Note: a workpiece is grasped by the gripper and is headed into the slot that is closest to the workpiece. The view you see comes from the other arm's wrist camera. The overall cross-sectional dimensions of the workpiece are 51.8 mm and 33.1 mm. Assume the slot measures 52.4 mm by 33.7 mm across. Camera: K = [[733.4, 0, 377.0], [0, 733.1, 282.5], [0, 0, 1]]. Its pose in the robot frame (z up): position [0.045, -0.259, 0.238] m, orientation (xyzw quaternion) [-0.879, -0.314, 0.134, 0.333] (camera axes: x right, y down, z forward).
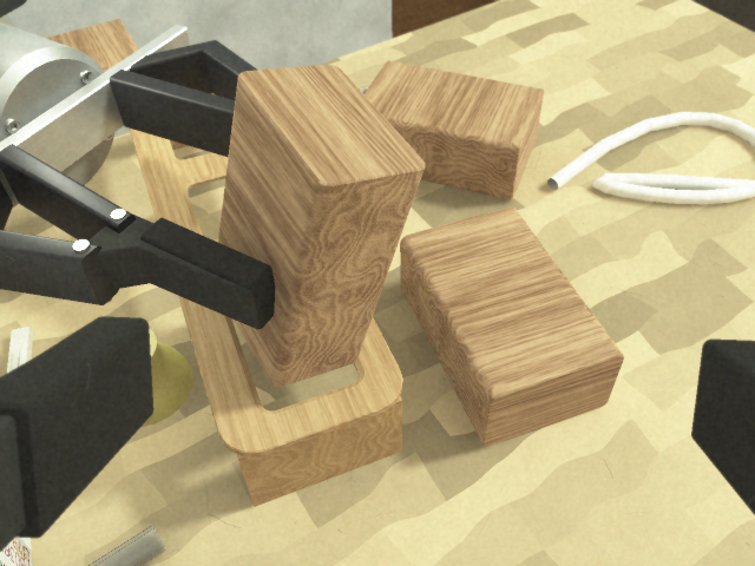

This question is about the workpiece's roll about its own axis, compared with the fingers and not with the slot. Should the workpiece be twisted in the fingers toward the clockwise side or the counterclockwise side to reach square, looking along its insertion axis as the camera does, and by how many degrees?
the counterclockwise side, 29 degrees
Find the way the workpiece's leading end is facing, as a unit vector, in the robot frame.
[-0.16, -0.21, -0.96]
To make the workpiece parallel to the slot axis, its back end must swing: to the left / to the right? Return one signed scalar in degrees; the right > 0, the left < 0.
-16
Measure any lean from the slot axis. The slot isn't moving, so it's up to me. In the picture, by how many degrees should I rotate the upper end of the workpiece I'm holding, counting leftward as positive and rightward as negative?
16°
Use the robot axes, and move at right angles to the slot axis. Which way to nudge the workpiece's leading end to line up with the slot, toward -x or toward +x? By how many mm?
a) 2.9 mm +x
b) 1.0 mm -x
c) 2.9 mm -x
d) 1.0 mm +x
a
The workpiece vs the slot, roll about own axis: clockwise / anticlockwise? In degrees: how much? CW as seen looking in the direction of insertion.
Anticlockwise, 9 deg
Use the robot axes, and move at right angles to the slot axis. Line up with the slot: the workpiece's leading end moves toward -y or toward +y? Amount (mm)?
-y, 1.0 mm
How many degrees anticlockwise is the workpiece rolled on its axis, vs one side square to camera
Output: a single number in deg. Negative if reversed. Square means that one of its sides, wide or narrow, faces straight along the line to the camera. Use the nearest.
+36
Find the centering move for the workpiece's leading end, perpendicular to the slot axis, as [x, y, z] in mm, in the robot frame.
[2.9, -1.0, 0.0]
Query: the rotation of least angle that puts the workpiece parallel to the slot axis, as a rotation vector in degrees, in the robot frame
[12, -9, 0]
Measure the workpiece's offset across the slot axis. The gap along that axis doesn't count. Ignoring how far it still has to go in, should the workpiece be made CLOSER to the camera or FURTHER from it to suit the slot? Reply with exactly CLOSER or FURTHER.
CLOSER
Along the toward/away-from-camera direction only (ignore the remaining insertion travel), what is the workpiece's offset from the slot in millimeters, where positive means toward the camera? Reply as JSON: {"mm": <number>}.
{"mm": -3.0}
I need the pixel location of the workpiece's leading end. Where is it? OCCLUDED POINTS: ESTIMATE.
[284, 319]
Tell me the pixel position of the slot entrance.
[290, 336]
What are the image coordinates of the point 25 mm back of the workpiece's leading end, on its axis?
[295, 268]
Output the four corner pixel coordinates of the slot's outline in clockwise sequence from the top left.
[224, 298], [312, 272], [362, 378], [264, 412]
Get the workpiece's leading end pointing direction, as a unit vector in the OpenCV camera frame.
[-0.24, 0.69, 0.68]
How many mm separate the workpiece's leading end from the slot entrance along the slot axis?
6.2 mm
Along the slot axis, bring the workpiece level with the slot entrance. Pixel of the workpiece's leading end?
[286, 330]
